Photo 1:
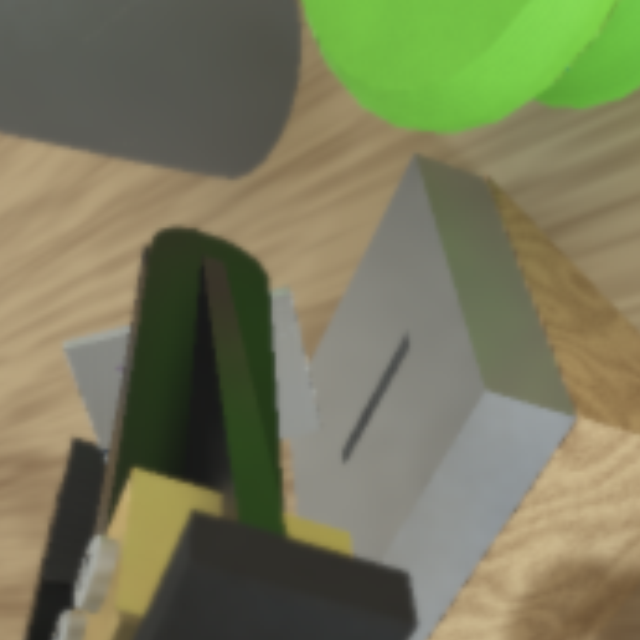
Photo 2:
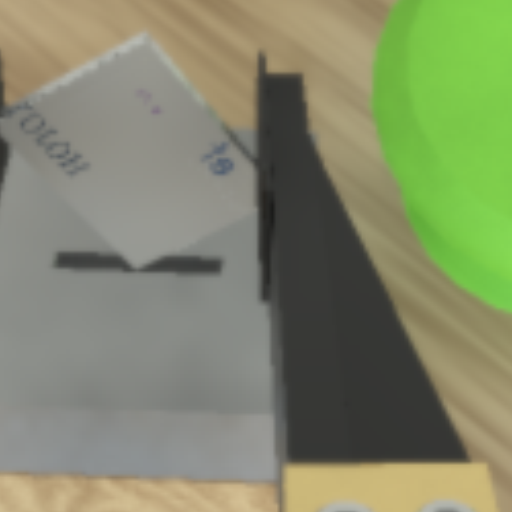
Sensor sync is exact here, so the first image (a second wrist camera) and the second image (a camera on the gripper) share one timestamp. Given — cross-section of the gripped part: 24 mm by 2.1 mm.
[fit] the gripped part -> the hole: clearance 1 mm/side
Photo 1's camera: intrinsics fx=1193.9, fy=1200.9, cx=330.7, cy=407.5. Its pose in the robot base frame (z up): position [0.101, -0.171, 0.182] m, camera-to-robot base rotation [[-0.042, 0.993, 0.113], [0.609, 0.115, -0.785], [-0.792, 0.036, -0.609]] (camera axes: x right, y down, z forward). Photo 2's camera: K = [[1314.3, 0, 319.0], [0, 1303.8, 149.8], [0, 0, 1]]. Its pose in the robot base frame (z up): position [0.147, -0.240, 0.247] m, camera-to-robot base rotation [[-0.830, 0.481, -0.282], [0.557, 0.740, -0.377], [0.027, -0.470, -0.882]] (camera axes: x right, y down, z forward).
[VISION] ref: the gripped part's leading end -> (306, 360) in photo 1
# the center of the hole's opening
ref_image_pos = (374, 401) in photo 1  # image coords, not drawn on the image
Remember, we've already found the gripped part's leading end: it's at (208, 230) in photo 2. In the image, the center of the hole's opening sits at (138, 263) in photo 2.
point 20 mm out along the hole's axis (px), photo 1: (258, 367)
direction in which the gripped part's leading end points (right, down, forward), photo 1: [0.97, -0.24, 0.04]
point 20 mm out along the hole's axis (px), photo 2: (132, 160)
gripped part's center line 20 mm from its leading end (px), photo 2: (123, 139)
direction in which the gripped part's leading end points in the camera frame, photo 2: [0.50, 0.63, 0.59]
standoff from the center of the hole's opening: 17.7 mm
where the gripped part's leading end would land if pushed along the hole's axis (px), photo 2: (209, 322)
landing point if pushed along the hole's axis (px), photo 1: (417, 392)
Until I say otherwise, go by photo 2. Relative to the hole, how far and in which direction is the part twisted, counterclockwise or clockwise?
It's twisted 4.3° counterclockwise.
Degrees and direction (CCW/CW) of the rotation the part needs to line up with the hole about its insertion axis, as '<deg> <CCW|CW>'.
4.3 CW
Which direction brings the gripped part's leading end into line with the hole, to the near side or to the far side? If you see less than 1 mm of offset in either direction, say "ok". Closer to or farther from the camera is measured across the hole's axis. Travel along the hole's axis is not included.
far side
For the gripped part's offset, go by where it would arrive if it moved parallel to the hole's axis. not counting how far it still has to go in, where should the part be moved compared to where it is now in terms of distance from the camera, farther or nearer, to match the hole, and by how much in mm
farther, 14.0 mm
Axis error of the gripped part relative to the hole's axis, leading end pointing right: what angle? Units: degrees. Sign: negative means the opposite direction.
32.9
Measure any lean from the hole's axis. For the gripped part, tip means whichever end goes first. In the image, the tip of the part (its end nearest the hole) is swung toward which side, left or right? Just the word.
right
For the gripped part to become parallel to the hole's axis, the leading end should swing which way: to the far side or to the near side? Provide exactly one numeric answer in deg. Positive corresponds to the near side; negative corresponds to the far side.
2.2
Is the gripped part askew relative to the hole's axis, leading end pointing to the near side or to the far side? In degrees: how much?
far side, 2.2°
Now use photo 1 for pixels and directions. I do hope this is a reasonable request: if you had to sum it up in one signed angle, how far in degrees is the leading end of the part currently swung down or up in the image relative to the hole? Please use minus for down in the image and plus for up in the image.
+30.1°
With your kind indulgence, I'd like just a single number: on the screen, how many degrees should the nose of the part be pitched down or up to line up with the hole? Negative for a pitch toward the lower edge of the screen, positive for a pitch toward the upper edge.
-30.1°
